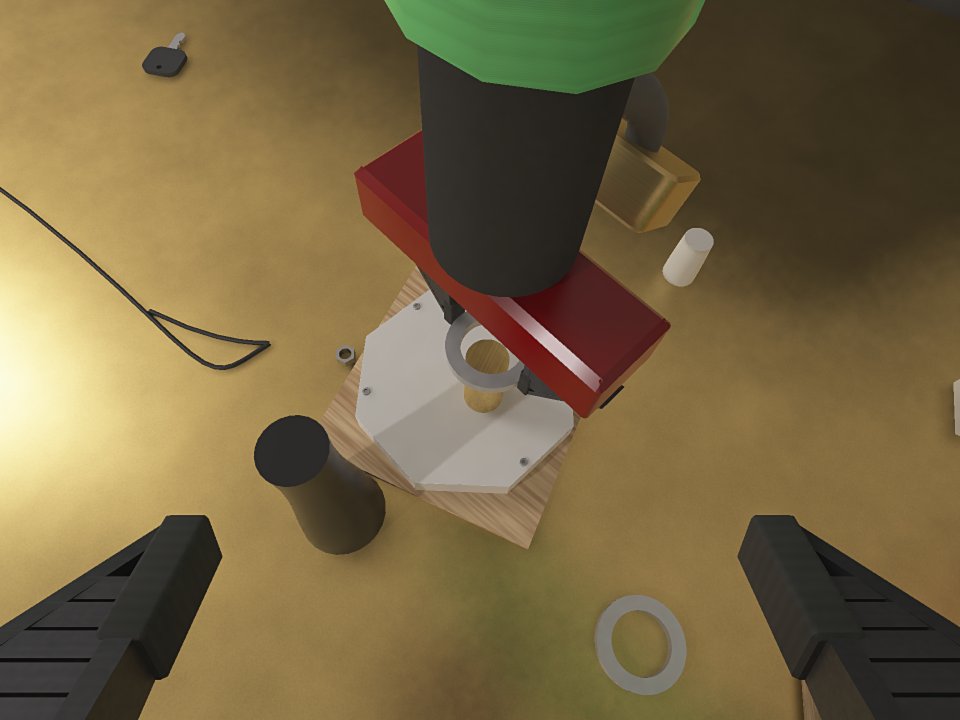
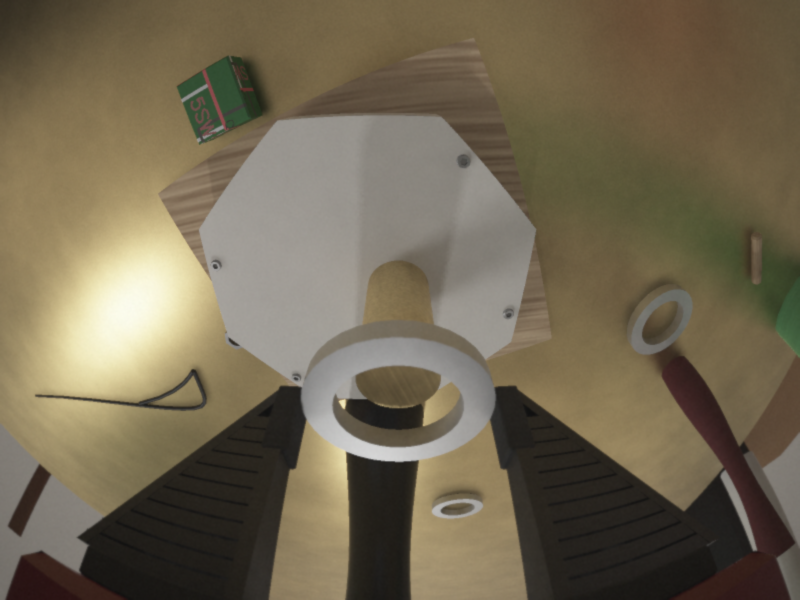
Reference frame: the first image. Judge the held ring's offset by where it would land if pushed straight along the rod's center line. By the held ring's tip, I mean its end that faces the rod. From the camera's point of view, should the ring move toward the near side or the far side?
Toward the near side.
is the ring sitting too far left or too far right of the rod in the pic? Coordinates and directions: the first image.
too far right
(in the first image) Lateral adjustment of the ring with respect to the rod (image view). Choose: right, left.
Left
